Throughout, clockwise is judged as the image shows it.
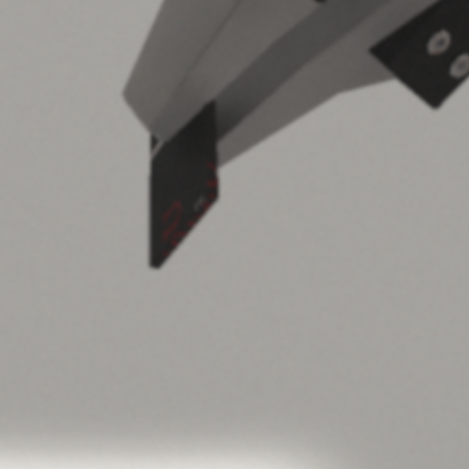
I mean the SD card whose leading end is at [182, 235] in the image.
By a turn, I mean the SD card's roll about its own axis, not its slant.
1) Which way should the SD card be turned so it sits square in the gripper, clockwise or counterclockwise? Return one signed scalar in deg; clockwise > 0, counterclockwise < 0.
+25
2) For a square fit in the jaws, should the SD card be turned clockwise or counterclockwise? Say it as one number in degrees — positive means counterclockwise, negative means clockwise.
-25
